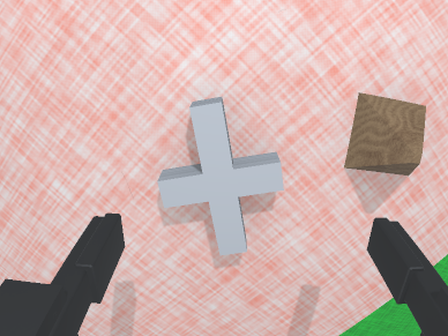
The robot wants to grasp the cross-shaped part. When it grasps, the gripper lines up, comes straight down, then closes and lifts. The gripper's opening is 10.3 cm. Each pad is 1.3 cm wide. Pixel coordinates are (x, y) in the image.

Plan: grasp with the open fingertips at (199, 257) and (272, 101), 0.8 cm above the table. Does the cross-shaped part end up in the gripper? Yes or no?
Yes
